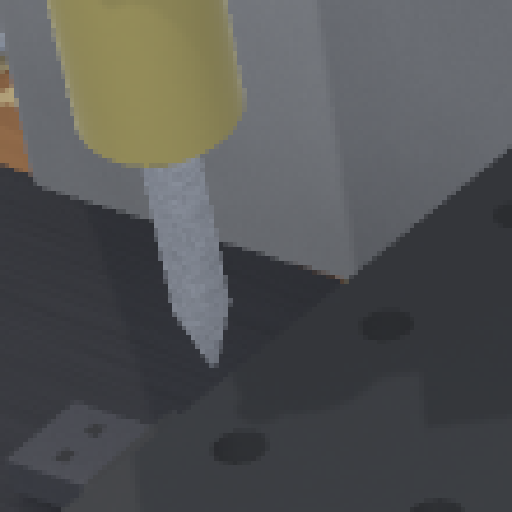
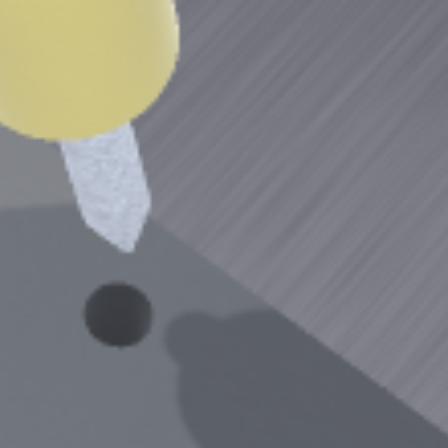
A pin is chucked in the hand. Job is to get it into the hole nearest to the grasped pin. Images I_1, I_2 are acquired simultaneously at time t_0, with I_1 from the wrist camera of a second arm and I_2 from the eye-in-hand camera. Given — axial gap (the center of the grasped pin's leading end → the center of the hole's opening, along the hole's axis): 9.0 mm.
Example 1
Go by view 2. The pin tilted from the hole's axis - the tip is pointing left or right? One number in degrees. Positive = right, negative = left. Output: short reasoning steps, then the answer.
Tip at (127, 248)
30 mm back along its center line: (66, 33)
If it were straight, that would be at (170, 29)
The difference has a component of 100.5 px left
At about 16.87 px/mm, that's 100.5 / 16.87 = 6.0 mm
Its upper end leans asin(6.0 / 30) = 12° that way, so its tip points right
=> 12
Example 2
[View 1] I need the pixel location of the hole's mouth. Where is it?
(240, 446)
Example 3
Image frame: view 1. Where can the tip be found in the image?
(213, 363)
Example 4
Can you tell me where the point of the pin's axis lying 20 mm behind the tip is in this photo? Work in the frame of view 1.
(177, 190)
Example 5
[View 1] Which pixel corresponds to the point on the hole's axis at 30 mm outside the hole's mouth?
(187, 146)
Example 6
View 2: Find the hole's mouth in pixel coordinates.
(118, 314)
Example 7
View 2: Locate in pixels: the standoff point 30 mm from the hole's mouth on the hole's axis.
(157, 116)
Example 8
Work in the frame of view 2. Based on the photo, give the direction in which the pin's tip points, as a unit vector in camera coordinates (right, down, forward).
[0.20, 0.54, 0.82]
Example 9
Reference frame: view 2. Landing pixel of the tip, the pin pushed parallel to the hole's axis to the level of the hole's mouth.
(117, 302)
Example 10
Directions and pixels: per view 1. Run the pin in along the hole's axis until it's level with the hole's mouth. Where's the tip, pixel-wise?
(228, 448)
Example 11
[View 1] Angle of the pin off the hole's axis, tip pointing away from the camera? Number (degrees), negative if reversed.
12
